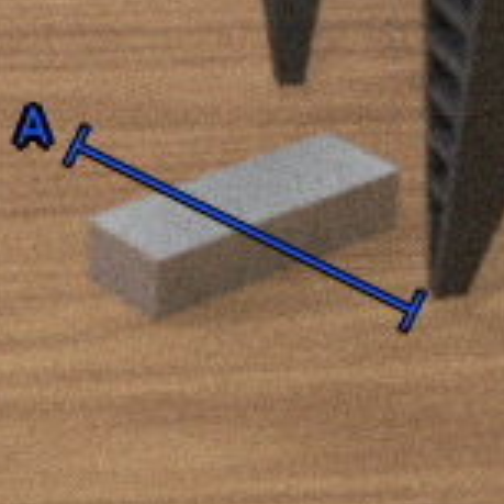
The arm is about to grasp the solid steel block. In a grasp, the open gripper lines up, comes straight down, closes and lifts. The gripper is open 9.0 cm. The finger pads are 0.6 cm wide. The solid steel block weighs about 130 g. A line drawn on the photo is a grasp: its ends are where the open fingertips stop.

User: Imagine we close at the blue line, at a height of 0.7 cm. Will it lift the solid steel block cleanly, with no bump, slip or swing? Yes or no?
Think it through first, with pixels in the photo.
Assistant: Open fingertips: (76, 145) and (412, 311)
Way in: clear.
The fingers overlap it by 0.6 cm from their tips.
Width at the pads: 2.0 cm
Once gripped, the pads press on it head-on.
Weight: about 130 g
Center of mass: (245, 223), 0.2 cm horizontally from the middle of where it's gripped
The pads can hold that.
Answer: Yes
